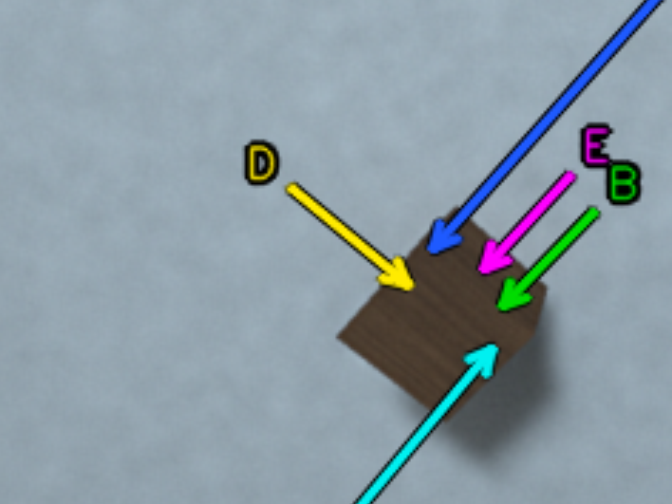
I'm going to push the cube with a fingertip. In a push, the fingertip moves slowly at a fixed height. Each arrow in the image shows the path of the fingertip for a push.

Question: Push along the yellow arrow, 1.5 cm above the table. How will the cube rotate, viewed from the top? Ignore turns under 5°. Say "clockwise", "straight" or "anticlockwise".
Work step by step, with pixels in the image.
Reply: The push goes from (291, 188) to (407, 284).
In the image, it goes mostly right.
The center of mass is at (450, 310). Projected to the push's height, it's at (446, 317).
The push's line passes through the center of mass.
Pushing right, through the center of mass, slides it with almost no turn.
Answer: straight
